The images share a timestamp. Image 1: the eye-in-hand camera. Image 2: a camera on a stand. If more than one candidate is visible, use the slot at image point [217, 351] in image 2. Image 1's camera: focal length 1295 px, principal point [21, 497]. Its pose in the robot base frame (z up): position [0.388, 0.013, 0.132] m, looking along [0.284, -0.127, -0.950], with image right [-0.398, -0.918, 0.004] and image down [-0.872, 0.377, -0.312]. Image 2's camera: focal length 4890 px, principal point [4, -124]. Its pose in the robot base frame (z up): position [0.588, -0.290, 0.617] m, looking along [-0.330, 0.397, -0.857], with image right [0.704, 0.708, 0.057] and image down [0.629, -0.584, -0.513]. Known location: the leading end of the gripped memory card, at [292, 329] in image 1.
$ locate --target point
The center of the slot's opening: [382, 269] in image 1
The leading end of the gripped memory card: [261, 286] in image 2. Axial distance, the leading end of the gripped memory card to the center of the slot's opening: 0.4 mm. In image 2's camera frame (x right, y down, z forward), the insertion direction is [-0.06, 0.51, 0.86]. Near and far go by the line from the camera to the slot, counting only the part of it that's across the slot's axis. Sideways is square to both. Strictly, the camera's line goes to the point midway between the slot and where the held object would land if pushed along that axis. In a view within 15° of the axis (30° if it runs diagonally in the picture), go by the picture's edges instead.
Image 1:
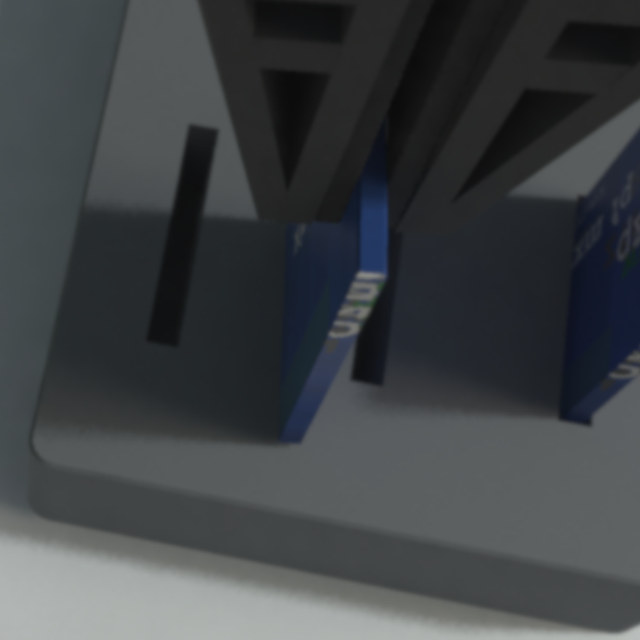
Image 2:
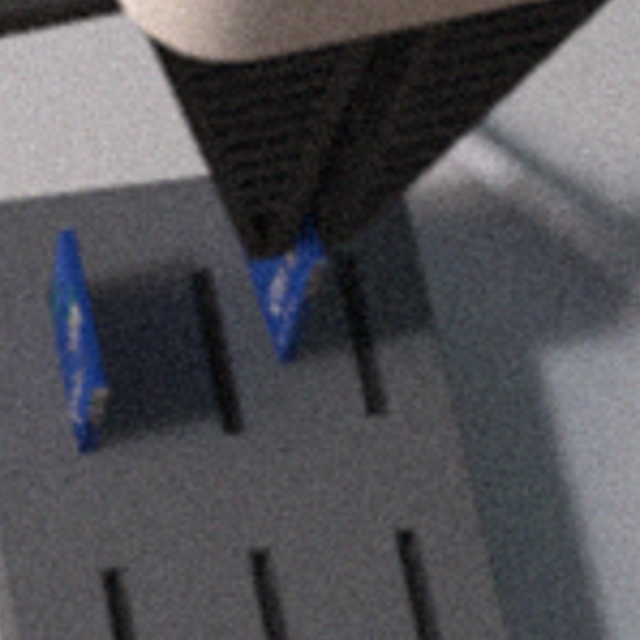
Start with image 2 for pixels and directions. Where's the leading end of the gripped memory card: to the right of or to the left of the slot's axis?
Right
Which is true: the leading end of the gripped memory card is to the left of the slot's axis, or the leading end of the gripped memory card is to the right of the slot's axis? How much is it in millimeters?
3.9 mm right
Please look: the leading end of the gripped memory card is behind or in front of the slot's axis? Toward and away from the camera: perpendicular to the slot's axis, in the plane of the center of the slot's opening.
Behind
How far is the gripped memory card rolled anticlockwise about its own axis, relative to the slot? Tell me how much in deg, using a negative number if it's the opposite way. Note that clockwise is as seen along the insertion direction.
6
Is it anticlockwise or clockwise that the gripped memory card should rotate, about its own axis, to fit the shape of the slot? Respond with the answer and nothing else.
Clockwise
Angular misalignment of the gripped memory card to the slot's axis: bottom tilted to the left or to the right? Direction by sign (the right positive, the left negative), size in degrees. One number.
-1
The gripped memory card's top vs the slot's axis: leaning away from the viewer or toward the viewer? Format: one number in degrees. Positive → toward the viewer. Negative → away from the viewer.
1
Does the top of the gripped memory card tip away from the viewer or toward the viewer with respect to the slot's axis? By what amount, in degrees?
1 degree toward
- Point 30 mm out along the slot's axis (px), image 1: [486, 82]
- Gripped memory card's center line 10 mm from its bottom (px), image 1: [313, 279]
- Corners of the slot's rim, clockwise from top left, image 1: [381, 158], [412, 164], [383, 387], [349, 380]
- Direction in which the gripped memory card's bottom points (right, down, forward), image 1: [0.01, 0.33, 0.94]
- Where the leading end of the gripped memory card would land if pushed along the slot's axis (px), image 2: [261, 288]
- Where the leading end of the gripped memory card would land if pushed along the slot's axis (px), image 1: [292, 331]
